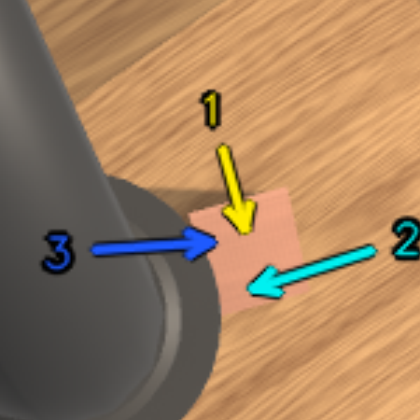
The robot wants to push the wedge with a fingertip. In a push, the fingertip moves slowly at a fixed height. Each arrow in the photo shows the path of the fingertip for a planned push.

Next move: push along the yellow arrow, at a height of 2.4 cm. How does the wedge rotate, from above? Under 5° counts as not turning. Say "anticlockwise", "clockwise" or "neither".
neither
